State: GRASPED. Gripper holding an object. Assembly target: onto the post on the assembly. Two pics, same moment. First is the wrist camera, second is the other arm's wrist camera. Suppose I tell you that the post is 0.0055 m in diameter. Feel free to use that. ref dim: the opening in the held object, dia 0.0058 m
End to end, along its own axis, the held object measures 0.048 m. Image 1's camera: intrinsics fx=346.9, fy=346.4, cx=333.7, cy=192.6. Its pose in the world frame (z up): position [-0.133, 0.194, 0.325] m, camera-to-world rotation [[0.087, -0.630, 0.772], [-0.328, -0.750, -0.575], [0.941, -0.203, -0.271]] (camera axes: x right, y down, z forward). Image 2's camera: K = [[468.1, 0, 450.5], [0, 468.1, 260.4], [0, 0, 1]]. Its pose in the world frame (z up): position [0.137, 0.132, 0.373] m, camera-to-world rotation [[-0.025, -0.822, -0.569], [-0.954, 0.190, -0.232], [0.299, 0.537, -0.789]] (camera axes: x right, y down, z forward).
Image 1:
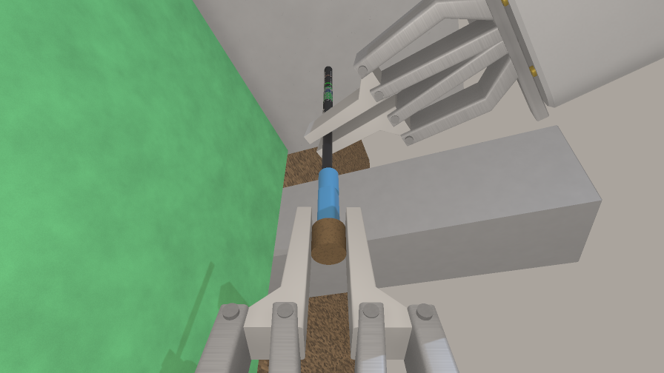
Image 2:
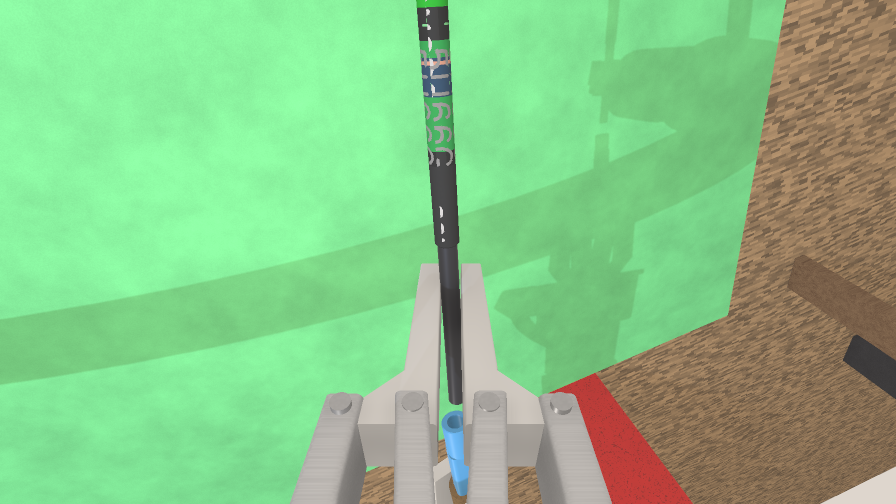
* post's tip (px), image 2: (457, 398)
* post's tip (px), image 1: (327, 168)
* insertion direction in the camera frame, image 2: [-0.05, -0.87, -0.48]
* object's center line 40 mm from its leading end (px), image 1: (328, 238)
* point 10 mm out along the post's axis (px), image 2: (458, 420)
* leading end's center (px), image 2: (455, 421)
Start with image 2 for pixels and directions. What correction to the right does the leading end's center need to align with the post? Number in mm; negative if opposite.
1
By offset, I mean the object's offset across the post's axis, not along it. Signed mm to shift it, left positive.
-1 mm
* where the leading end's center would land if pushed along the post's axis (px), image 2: (454, 402)
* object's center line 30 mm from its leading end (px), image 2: (465, 474)
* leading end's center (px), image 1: (328, 174)
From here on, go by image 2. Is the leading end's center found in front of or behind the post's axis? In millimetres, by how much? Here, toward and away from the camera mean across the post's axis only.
in front, 2 mm
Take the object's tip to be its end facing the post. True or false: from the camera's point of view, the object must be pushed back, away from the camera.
True
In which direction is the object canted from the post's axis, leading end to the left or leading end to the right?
left
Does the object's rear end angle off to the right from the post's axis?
yes
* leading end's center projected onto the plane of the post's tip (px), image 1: (328, 165)
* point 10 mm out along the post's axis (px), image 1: (326, 179)
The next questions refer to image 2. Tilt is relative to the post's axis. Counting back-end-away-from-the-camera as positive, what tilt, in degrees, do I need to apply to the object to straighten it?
-3 degrees
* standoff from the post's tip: 9 mm
